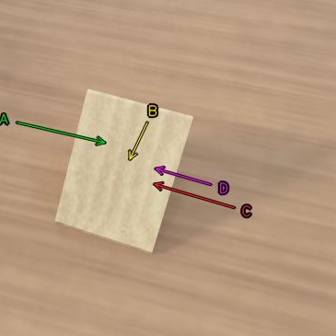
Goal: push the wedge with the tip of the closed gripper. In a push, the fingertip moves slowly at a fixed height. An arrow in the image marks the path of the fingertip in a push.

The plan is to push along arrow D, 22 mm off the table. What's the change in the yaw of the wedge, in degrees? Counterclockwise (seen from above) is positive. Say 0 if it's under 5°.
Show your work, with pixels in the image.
The push goes from (210, 184) to (155, 168).
In the image, it goes mostly left.
The center of mass is at (123, 167). Projected to the push's height, it's at (124, 160).
The push's line passes through the center of mass.
Pushing left, through the center of mass, slides it with almost no turn.
Answer: 0
